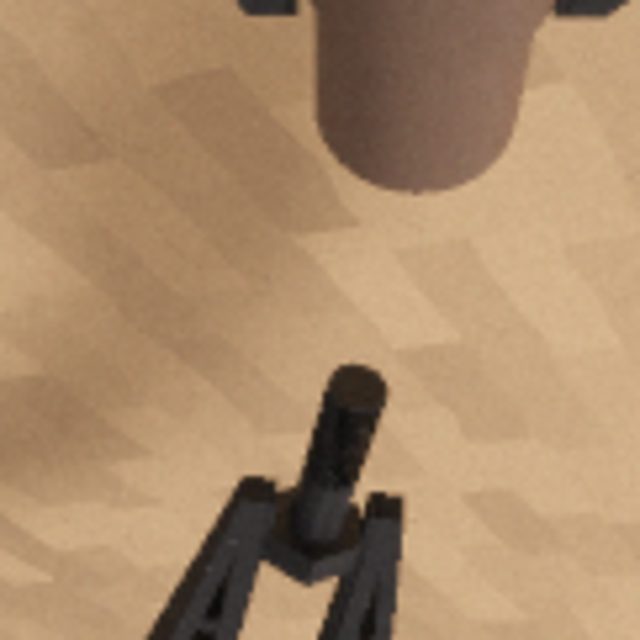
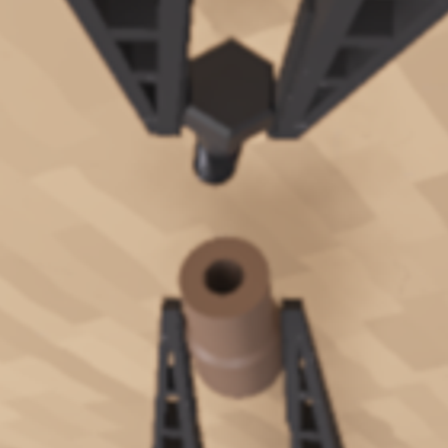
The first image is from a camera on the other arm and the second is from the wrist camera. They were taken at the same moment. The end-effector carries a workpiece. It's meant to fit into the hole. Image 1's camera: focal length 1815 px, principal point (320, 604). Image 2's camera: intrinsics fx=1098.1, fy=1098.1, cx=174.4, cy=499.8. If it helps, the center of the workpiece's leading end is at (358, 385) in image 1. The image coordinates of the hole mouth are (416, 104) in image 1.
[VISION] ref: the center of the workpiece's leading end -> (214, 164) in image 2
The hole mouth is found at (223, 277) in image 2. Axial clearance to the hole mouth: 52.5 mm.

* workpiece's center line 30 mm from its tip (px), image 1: (313, 524)
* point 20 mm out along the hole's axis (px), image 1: (405, 206)
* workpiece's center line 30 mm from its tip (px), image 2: (227, 100)
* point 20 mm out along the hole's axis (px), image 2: (213, 229)
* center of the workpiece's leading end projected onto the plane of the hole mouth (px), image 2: (240, 305)
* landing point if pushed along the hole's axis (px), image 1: (374, 164)

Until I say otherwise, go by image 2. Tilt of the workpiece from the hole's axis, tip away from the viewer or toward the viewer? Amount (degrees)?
away, 18°

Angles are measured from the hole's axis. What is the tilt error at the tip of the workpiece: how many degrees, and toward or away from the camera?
18° away from the camera

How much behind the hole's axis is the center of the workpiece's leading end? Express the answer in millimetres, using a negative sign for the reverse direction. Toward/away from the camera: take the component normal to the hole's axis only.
-7.6

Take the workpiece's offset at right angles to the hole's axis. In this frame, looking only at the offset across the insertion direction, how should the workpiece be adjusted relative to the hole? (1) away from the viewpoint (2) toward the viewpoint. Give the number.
1

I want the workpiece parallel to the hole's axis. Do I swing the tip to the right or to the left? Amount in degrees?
right, 6°

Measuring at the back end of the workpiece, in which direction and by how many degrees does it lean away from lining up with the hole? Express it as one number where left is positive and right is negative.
-6°

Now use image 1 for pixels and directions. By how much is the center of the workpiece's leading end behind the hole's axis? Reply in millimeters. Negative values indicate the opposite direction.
-7.1
